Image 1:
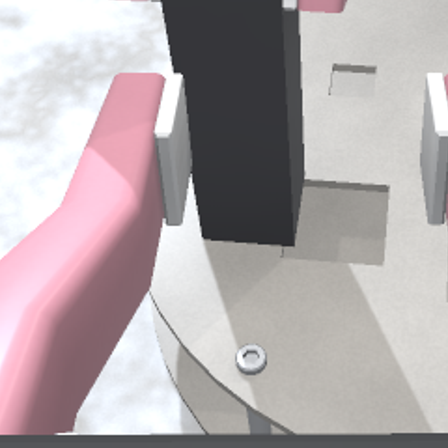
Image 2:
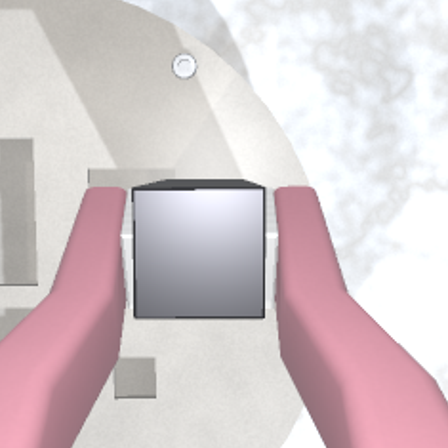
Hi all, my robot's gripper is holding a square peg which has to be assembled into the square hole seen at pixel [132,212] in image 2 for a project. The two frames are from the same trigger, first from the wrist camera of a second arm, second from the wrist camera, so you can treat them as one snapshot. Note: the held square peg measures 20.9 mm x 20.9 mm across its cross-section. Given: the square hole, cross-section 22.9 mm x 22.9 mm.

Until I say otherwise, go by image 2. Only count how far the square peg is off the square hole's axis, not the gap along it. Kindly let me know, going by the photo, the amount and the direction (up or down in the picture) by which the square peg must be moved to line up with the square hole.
Up, 2 mm

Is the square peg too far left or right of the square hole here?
right

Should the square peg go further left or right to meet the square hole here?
left
